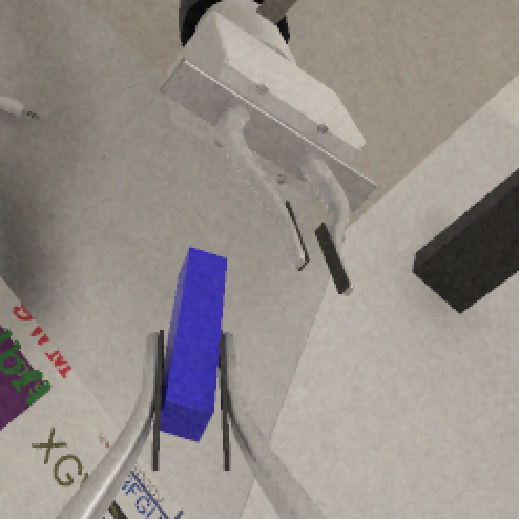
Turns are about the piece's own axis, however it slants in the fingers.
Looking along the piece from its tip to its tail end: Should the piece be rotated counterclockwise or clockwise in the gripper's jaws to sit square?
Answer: clockwise
